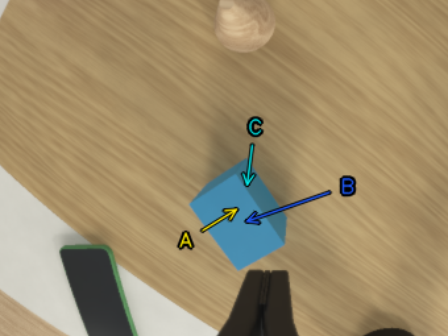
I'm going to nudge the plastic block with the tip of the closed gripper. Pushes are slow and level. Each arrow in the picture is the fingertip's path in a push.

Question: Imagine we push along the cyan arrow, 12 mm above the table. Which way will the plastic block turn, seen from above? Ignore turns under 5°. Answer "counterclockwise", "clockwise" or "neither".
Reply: counterclockwise
